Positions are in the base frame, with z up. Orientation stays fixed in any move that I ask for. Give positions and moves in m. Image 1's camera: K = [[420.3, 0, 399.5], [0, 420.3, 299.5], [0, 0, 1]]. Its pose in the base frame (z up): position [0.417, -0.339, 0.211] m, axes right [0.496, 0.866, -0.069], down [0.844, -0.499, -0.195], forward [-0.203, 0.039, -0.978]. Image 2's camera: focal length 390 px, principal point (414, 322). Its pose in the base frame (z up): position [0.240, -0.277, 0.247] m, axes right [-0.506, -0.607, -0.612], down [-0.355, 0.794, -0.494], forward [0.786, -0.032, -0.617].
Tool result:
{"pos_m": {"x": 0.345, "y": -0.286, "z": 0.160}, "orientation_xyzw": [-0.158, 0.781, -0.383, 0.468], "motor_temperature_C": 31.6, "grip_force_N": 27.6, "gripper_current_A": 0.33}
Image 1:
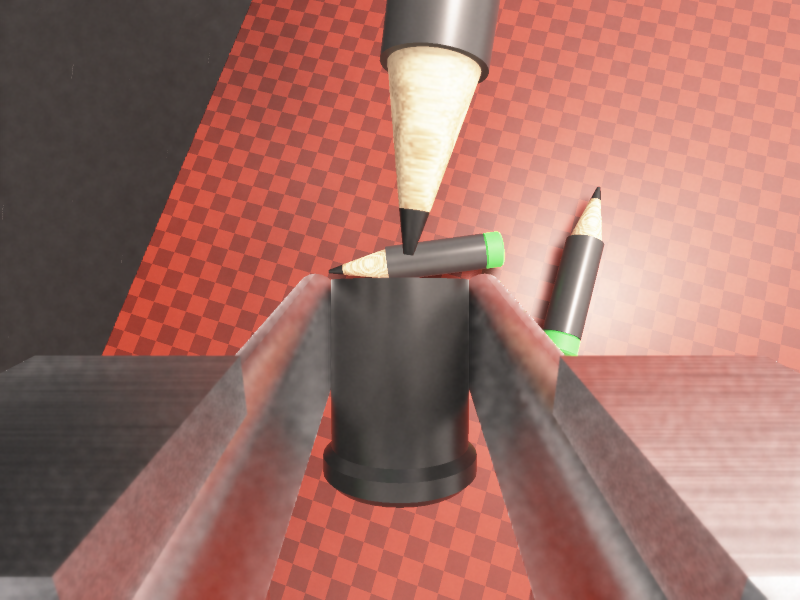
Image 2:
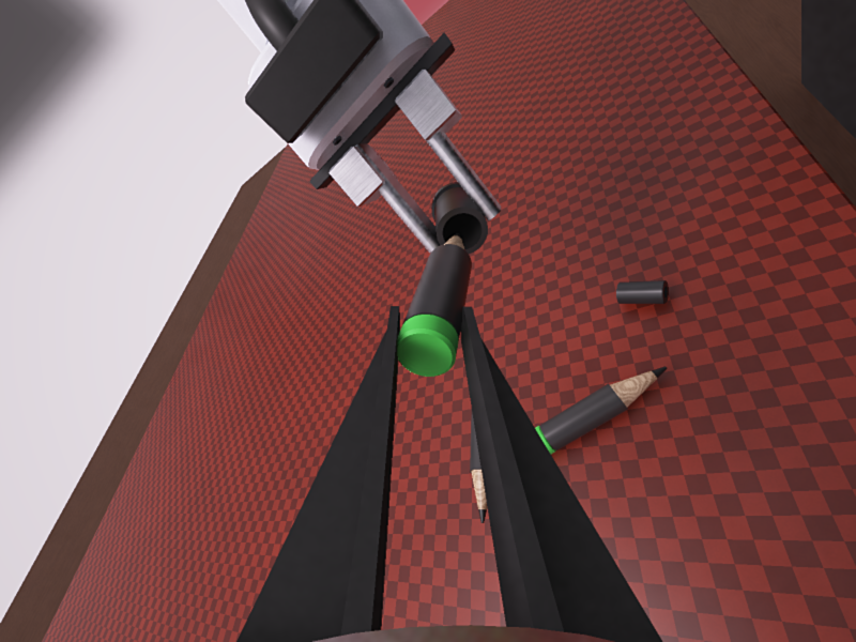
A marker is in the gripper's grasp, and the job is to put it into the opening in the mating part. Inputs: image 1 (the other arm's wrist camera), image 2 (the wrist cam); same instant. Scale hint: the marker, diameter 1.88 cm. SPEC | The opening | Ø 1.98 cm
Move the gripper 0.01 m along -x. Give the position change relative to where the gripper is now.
{"x": -0.010, "y": 0.000, "z": 0.000}
